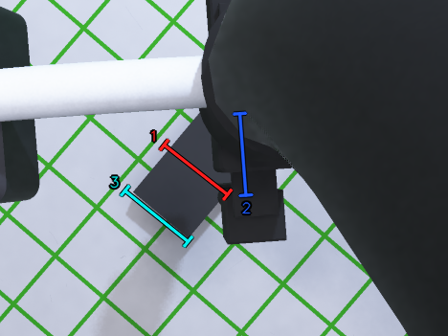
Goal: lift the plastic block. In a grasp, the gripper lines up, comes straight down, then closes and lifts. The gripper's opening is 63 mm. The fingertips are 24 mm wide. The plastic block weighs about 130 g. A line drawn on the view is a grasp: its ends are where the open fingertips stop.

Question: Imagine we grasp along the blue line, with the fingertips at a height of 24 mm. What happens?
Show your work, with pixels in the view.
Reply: Open fingertips: (239, 113) and (245, 195)
Way in: clear.
The fingers overlap it by 7 mm from their tips.
They meet a corner or a slope.
That's too steep for friction to hold.
Answer: It slips out as the fingers close.
